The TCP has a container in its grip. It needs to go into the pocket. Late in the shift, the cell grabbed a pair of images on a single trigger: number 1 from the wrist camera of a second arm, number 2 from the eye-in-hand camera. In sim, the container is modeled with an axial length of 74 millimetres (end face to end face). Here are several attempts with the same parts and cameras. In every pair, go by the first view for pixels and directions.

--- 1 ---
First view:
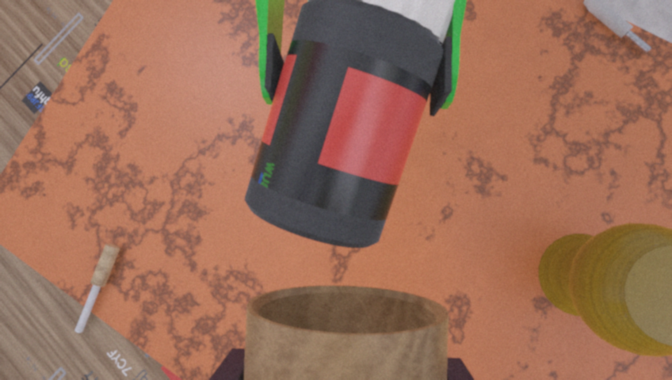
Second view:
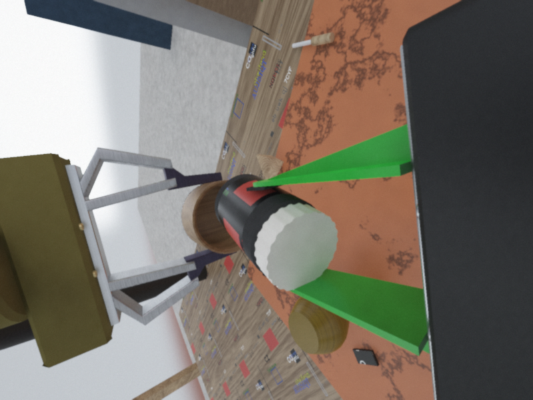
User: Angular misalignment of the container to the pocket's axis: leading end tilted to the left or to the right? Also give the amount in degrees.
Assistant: Left, 16°
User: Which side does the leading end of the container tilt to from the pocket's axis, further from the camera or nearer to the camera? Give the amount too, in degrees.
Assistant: Further, 9°
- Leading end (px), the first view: (310, 223)
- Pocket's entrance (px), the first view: (346, 304)
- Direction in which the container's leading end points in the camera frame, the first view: [-0.31, 0.94, 0.12]

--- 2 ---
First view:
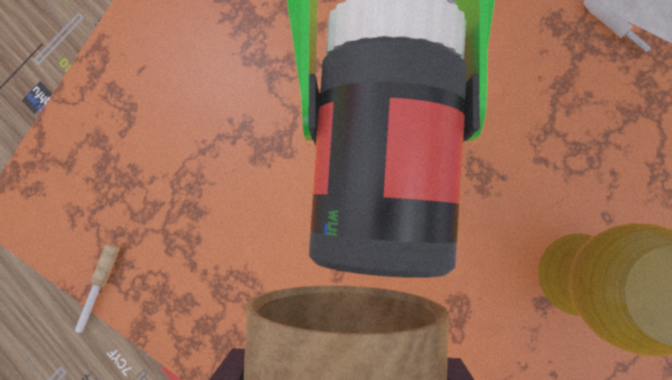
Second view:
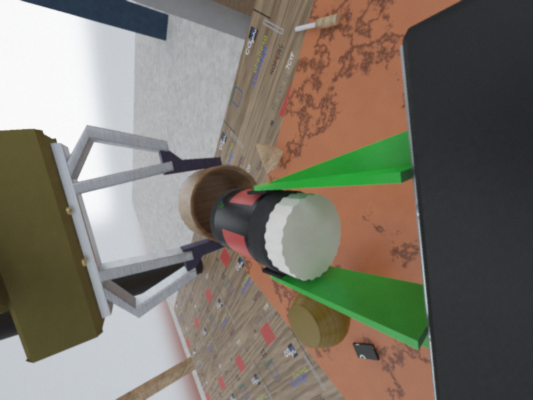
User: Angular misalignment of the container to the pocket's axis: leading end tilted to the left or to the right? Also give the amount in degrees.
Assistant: Left, 2°
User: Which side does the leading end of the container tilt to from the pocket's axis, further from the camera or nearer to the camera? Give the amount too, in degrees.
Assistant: Nearer, 1°
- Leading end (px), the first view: (380, 266)
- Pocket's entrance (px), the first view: (346, 304)
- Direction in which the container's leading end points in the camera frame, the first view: [-0.07, 1.00, -0.04]

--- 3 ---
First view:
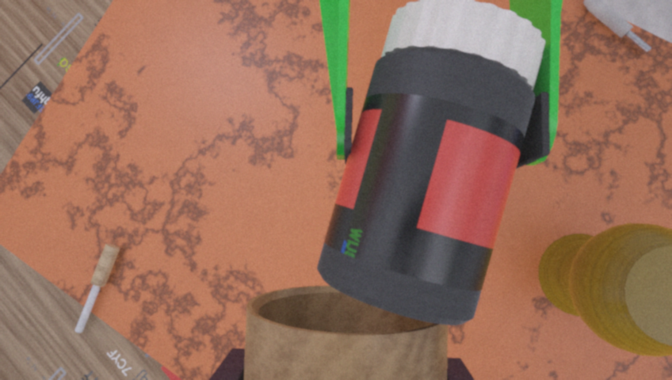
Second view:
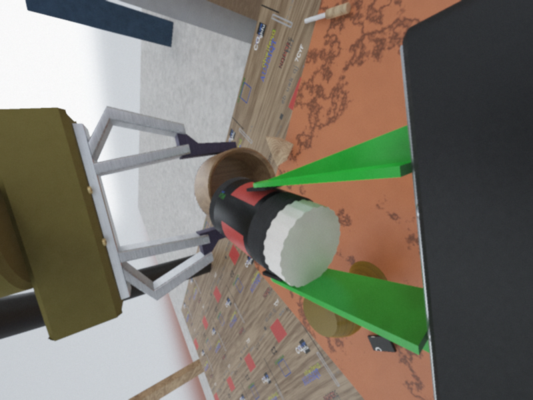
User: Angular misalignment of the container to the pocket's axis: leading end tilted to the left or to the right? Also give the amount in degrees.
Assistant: Left, 14°
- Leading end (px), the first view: (391, 296)
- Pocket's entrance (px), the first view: (346, 304)
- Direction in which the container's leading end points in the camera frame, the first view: [-0.28, 0.96, -0.02]
